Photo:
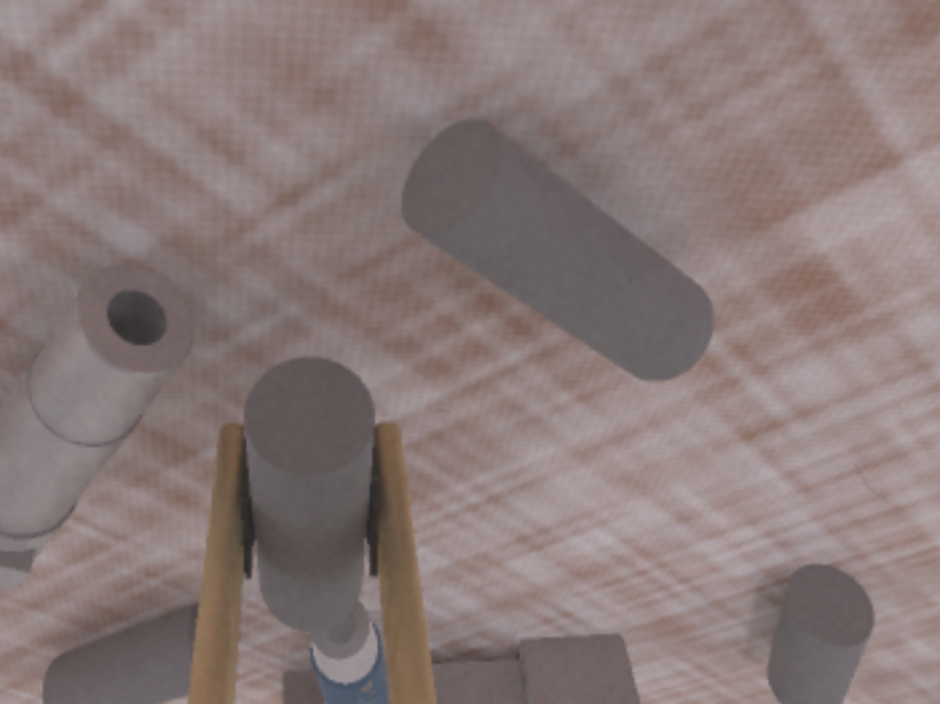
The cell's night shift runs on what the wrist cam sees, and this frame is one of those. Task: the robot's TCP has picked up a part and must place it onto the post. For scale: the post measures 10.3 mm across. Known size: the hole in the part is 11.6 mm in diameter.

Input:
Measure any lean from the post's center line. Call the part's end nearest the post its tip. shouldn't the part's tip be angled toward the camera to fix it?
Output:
yes

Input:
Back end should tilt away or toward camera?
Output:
away

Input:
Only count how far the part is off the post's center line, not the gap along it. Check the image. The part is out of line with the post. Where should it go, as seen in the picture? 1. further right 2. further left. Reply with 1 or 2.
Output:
1

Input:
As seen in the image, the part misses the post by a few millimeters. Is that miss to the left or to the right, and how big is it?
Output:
To the left, 2.1 mm

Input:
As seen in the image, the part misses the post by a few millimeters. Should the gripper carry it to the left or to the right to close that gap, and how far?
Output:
To the right, 2.1 mm

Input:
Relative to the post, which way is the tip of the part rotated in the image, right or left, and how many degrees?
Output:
Left, 7 degrees

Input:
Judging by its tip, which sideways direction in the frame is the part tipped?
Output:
Left

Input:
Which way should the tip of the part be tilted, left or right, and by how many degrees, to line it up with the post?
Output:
Right, 7 degrees

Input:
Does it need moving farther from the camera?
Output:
No.

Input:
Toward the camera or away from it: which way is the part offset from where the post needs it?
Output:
Away

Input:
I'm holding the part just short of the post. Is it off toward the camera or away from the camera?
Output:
It's off away from the camera.
